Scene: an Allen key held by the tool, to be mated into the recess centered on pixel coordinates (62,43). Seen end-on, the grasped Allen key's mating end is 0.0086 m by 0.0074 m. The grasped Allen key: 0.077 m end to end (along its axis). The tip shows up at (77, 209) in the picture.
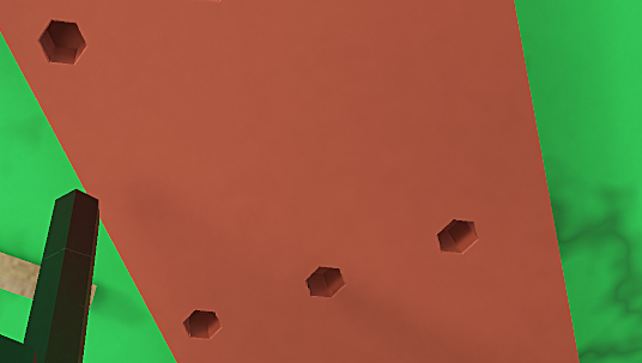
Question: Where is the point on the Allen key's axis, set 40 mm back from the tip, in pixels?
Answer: (52, 354)
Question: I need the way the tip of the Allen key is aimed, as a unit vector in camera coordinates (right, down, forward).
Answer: [0.01, -0.55, 0.83]
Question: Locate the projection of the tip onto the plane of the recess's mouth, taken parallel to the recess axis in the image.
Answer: (88, 143)
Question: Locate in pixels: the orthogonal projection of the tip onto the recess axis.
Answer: (46, 95)
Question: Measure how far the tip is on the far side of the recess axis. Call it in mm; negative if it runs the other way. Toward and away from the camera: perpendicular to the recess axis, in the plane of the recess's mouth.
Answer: 18.6
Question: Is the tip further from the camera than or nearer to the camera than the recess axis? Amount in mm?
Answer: Further, 18.6 mm
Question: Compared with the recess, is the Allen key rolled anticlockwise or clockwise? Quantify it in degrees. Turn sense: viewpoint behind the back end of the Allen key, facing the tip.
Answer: Clockwise, 23°
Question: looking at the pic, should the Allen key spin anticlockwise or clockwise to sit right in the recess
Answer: anticlockwise
